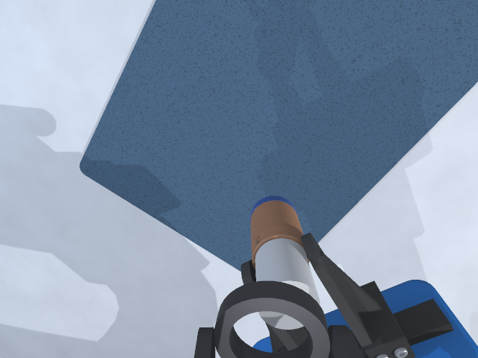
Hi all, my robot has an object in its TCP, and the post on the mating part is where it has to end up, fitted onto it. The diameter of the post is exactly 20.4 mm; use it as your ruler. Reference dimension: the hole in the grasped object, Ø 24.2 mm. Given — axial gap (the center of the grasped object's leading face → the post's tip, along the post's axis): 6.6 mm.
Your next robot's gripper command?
Swing the object's tail end 6° right, pivoting on its leading end. Move the object 6.3 mm right. Then guide it straight on.
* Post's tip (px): (288, 306)
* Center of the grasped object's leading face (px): (271, 324)
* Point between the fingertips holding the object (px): (270, 337)
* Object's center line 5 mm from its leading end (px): (270, 337)
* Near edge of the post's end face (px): (285, 281)
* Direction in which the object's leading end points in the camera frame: [0.14, -0.37, 0.92]
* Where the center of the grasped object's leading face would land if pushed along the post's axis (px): (269, 308)
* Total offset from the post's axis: 6.3 mm
